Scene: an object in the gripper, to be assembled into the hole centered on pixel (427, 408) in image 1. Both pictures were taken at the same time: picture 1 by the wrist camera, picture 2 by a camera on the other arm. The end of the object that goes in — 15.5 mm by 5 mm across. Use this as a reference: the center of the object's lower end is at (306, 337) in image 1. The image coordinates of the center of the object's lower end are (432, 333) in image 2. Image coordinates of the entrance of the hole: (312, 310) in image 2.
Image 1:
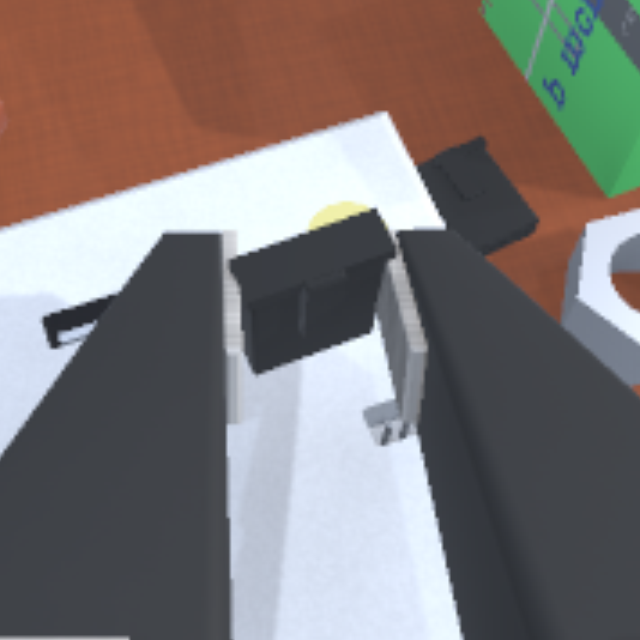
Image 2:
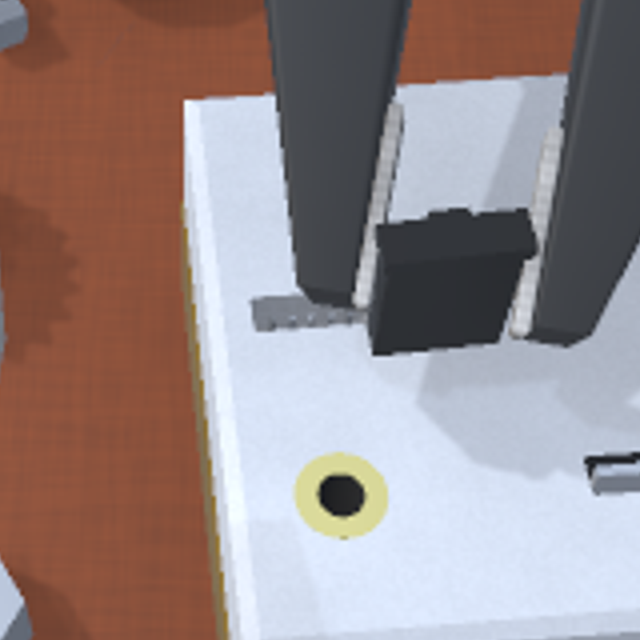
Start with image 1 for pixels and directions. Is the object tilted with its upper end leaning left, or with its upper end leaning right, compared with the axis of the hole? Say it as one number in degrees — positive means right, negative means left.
0.0
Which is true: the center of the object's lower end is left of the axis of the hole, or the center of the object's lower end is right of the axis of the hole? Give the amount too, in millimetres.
16 mm left
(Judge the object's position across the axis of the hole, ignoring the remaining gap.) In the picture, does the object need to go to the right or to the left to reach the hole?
It needs to go to the right.
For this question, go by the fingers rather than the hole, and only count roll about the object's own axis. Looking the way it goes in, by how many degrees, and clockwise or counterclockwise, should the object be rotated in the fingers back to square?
It should be rotated 20.5° clockwise back to square.
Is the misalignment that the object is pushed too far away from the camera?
Yes
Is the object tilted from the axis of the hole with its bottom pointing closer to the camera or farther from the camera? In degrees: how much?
0.0°
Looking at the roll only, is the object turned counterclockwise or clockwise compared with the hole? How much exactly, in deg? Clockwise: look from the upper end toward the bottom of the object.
2.3° counterclockwise
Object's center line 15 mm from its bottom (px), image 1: (310, 278)
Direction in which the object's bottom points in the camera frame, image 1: [0.06, 0.47, 0.88]
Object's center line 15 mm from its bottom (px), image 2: (450, 263)
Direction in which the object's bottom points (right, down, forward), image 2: [0.01, 0.54, 0.84]
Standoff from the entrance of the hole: 9 mm
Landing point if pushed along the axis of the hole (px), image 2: (422, 372)
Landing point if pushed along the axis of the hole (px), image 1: (303, 368)
